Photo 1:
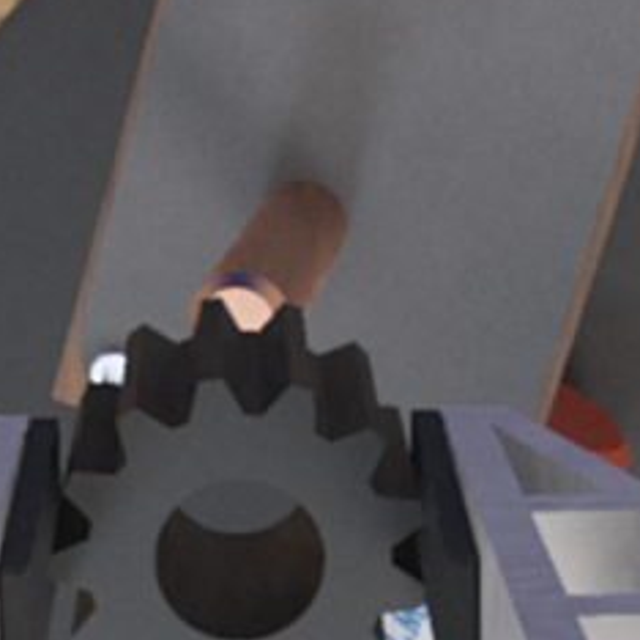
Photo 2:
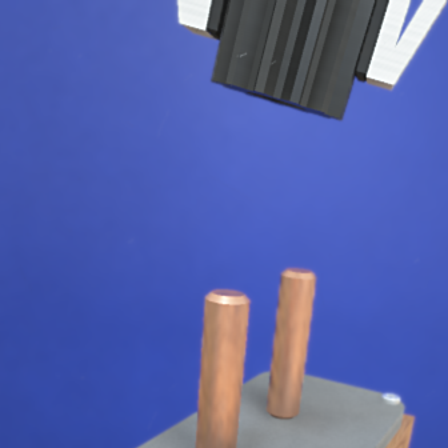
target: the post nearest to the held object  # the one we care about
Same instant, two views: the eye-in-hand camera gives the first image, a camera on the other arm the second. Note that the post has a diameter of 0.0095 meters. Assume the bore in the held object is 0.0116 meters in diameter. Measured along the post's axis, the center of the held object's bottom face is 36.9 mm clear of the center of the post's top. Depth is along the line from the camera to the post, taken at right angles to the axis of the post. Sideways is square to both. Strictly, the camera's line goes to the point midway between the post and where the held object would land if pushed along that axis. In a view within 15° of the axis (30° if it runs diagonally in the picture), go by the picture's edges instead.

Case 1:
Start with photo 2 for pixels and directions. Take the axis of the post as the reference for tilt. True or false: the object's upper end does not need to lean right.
true

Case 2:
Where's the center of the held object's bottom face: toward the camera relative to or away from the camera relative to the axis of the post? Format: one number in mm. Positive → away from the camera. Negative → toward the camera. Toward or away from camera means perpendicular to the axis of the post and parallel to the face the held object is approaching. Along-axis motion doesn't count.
-1

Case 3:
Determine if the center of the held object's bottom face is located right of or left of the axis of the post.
right
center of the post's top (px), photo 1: (237, 326)
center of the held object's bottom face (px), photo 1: (237, 460)
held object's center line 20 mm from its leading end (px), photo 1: (239, 552)
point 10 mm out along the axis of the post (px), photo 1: (217, 357)
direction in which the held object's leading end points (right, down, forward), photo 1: [-0.01, -0.23, 0.97]
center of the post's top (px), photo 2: (228, 293)
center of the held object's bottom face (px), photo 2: (276, 101)
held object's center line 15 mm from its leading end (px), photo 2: (300, 10)
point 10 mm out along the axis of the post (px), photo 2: (231, 244)
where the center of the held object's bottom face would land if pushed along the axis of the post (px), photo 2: (257, 297)
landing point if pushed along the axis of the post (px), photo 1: (307, 330)
